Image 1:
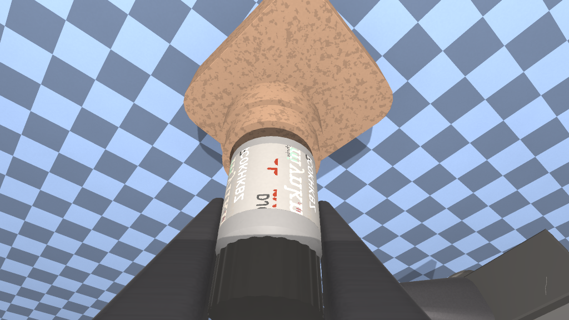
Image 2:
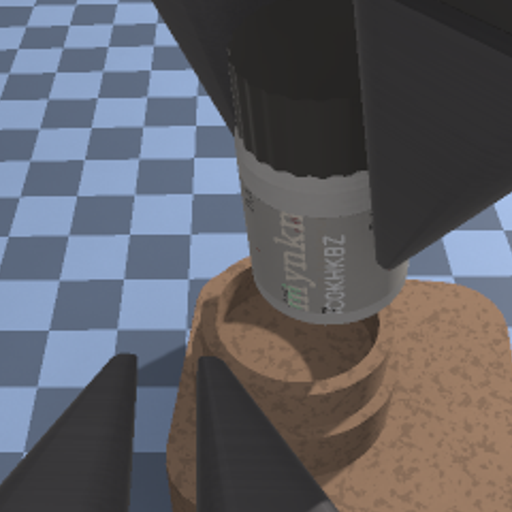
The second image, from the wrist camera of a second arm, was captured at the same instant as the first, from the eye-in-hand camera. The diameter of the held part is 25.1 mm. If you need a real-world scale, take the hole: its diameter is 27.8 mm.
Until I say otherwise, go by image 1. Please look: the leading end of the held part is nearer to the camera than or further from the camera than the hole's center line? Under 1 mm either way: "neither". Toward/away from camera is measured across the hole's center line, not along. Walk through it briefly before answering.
Image 1: leading end at [273, 162], hole at [271, 162]
Image 2: leading end at [329, 270], hole at [296, 315]
Let g be the gap along the axis, d the offset away from image 1's camera, and s the offset to the right in image 1
s ≈ 0.6 mm
In image 1 it looks 0.1 mm out along the axis: 0.64 g + 0.77 d = 0.1
In image 2 it looks 7.8 mm out along the axis: 0.65 g - 0.53 d - 0.54 s = 7.8
Solving: g = 7.5 mm, d = -6.1 mm
Final answer: nearer
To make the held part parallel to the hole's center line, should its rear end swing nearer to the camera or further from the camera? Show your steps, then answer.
If it were straight, the held part would be seen about 40° from end-on
It's seen about 47° from end-on
Its rear end leans 47 - 40 = 7° further from the camera, so its leading end points nearer to the camera
Final answer: nearer
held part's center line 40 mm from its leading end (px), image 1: [266, 298]
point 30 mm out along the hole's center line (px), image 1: [268, 236]
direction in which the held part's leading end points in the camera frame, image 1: [0.01, -0.72, 0.69]
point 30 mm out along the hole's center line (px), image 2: [306, 177]
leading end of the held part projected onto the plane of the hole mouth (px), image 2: [325, 300]
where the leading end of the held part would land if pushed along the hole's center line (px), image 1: [273, 147]
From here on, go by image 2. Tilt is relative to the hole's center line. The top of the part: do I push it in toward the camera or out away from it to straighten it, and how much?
Out away from the camera, 4 degrees
